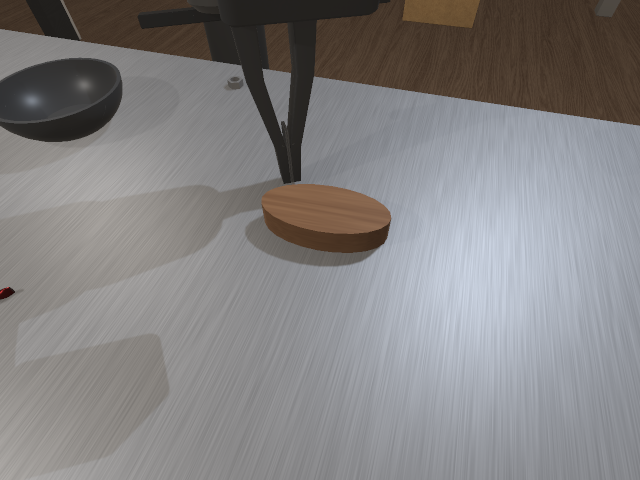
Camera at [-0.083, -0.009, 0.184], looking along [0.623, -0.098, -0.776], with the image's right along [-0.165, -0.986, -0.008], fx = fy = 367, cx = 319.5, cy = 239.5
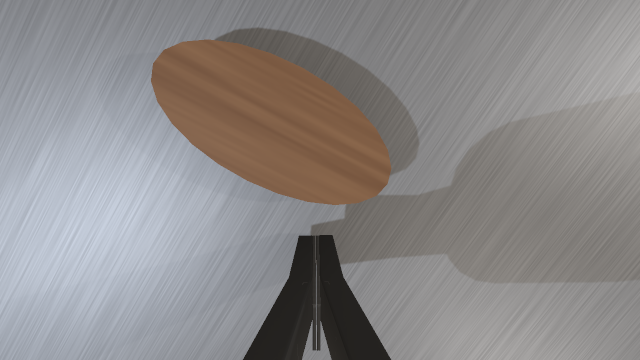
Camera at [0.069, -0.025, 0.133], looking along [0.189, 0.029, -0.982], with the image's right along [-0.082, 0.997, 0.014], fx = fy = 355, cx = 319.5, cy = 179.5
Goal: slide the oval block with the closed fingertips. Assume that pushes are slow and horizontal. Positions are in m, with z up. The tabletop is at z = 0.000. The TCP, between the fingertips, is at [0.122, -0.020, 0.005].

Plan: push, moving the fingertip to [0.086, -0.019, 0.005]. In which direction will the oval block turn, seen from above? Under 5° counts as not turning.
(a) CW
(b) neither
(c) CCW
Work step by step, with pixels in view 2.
The push goes from [315, 254] to [327, 159].
In view 2, it goes mostly up.
The center of mass is at [277, 124].
The push's line passes right of the center of mass.
Pushing up, right of the center of mass, turns it counterclockwise.
Answer: c

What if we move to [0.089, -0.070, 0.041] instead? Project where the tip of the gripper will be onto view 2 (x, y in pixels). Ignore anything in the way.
[137, 174]

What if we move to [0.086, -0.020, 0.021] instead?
[325, 167]
